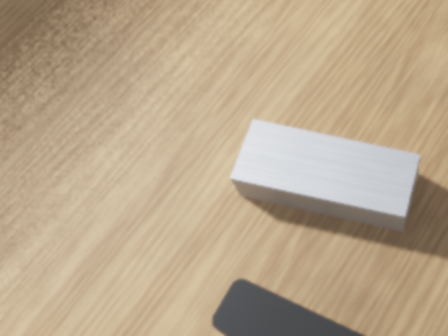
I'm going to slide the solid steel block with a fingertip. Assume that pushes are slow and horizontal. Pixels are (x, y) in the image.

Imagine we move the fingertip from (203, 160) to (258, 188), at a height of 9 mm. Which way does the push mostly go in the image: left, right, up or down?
right

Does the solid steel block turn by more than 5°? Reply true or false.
true
